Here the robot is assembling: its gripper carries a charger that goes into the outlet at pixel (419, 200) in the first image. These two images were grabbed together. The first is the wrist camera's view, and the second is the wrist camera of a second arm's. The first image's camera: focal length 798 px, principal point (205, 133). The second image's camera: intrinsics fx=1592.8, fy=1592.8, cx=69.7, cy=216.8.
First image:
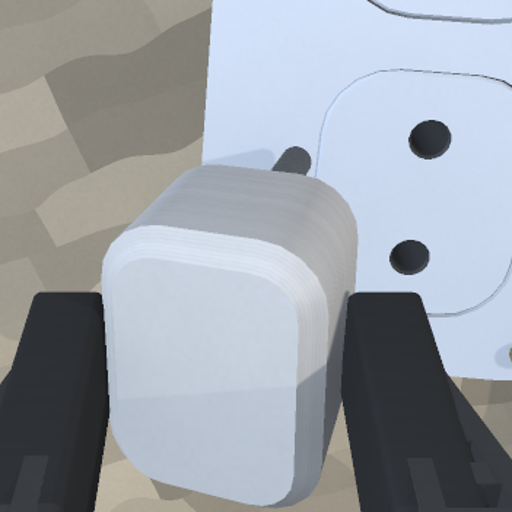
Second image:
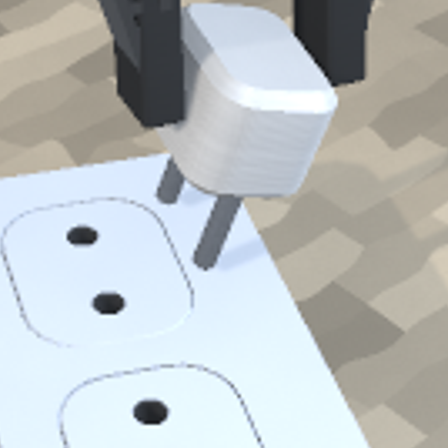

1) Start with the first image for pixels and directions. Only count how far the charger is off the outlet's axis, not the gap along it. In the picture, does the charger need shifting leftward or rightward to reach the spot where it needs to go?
It needs shifting rightward.
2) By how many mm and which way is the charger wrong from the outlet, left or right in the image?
18.1 mm left
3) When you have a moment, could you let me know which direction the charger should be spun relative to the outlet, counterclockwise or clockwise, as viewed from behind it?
Clockwise
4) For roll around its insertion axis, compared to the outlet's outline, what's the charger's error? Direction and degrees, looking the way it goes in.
Counterclockwise 4°
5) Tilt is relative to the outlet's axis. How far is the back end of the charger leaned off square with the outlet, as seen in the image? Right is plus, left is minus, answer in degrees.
-15°
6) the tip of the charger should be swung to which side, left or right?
left
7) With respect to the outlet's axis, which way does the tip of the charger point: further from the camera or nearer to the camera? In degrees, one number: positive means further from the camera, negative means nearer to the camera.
6
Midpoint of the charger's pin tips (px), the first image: (295, 220)
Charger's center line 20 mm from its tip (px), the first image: (258, 286)
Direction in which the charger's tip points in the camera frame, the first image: [0.33, -0.31, 0.89]
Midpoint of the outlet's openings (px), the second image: (95, 268)
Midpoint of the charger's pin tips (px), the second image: (183, 231)
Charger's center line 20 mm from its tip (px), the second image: (218, 144)
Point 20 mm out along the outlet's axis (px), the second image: (96, 183)
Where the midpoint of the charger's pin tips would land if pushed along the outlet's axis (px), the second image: (182, 240)
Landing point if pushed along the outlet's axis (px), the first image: (294, 213)
